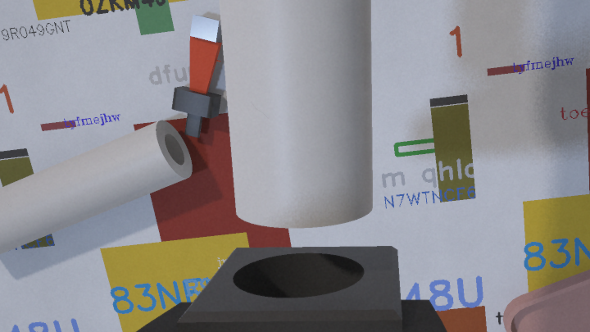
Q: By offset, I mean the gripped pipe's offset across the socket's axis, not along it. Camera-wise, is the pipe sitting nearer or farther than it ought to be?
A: nearer

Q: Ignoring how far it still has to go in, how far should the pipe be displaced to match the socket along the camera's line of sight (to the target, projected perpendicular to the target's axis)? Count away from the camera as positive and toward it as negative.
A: +5.0 mm

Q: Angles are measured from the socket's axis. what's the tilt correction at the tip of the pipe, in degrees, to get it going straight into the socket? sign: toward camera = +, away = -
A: +2°

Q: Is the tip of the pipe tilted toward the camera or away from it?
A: away

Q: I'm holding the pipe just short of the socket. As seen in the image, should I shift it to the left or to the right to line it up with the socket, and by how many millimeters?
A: To the left, 2.1 mm
